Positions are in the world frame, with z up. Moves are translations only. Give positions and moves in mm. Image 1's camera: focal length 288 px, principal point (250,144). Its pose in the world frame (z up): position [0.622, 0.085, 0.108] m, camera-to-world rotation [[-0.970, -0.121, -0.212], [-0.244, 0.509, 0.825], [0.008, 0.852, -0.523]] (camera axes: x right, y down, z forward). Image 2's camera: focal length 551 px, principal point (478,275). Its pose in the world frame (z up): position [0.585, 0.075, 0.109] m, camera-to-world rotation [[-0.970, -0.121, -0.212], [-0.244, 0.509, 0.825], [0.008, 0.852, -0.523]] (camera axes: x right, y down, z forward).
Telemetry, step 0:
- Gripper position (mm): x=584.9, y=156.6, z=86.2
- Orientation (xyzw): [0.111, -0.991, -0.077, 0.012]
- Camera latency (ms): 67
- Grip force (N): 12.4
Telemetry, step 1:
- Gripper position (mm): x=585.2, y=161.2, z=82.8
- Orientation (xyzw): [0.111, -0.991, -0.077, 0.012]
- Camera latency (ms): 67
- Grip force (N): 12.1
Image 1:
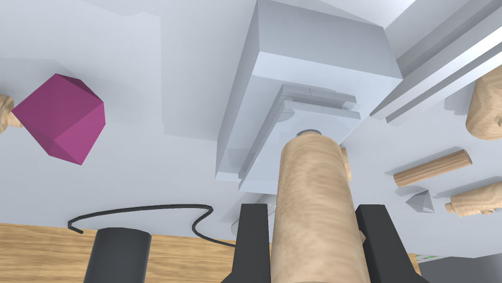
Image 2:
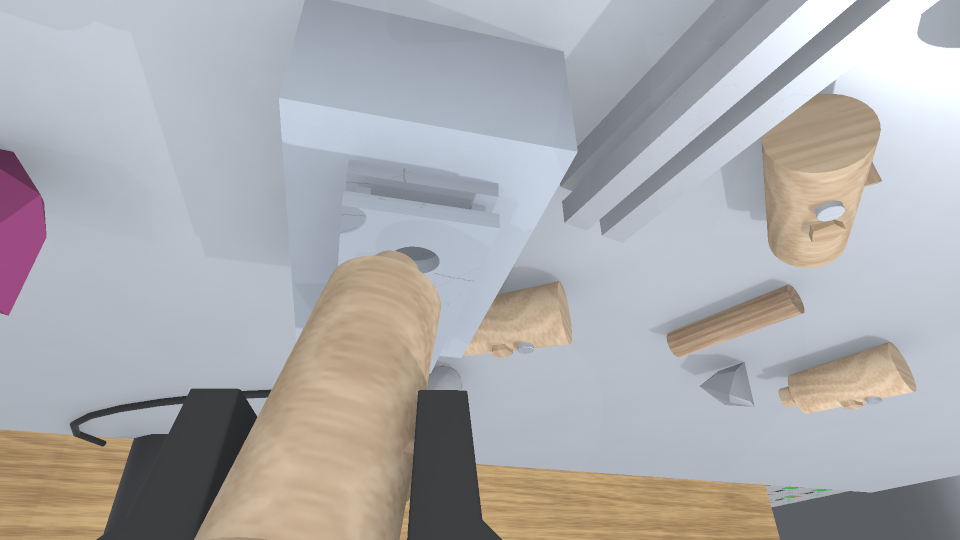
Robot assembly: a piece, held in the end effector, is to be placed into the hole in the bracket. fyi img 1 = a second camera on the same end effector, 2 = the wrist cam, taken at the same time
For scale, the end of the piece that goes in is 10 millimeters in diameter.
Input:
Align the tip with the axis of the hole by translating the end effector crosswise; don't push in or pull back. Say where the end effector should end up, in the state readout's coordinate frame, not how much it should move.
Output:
x=580.3, y=171.2, z=82.8
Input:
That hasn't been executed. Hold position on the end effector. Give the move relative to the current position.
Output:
x=0.0, y=0.0, z=0.0
